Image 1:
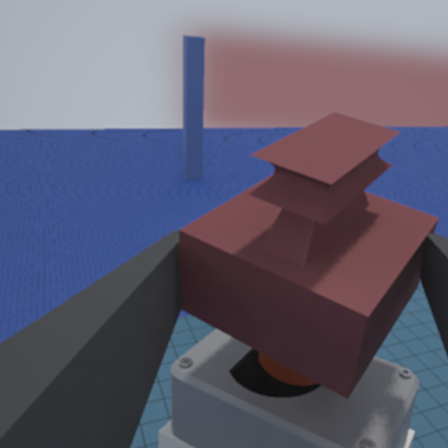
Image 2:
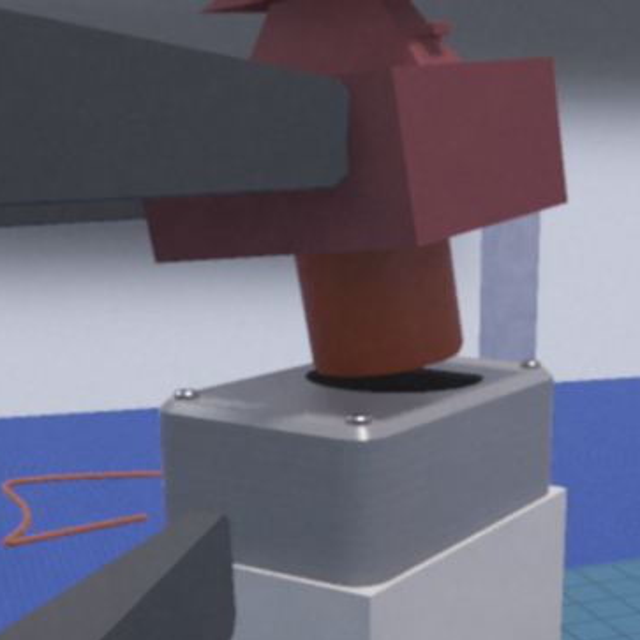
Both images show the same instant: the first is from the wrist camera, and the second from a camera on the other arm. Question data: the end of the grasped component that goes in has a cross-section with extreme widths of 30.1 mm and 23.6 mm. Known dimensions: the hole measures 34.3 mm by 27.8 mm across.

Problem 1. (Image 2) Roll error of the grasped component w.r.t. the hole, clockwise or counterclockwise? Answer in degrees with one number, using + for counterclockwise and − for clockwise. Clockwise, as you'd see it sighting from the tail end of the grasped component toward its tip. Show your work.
Across its tip, its midline runs from (332, 359) to (450, 358)
Matched to the hole, that would run from (331, 360) to (451, 357)
So it's rolled about 1° clockwise
=> -1

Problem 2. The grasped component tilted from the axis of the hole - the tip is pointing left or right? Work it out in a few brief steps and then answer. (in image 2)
Tip at (389, 358)
50 mm back along its center line: (349, 96)
If it were straight, that would be at (389, 95)
The difference has a component of 40.6 px left
At about 5.39 px/mm, that's 40.6 / 5.39 = 7.5 mm
Its tail end leans asin(7.5 / 50) = 9° that way, so its tip points right
=> Right

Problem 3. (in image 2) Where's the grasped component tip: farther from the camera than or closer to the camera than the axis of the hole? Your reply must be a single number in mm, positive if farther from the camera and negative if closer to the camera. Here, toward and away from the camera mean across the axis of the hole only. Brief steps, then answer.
Image 2: tip at (389, 358), hole at (394, 376)
Image 1: tip at (298, 352), hole at (279, 361)
Let g be the gap along the axis, d the offset away from image 2's camera, and s the offset to the right in image 2
s ≈ -1.1 mm
In image 2 it looks 3.4 mm out along the axis: 0.98 g + 0.18 d = 3.4
In image 1 it looks 6.5 mm across the axis (right is positive): -0.99 d - 0.1 s = 6.5
Solving: g = 4.7 mm, d = -6.5 mm
=> -6.5

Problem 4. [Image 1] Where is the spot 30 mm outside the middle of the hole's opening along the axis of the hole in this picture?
(285, 286)

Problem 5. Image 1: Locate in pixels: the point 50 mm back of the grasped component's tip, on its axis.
(318, 231)

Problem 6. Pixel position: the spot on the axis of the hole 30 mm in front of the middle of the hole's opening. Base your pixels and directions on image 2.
(395, 226)

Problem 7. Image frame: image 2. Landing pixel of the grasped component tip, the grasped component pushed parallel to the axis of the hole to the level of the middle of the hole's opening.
(389, 381)

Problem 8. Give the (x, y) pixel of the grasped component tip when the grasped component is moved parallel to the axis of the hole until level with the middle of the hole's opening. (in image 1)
(297, 363)
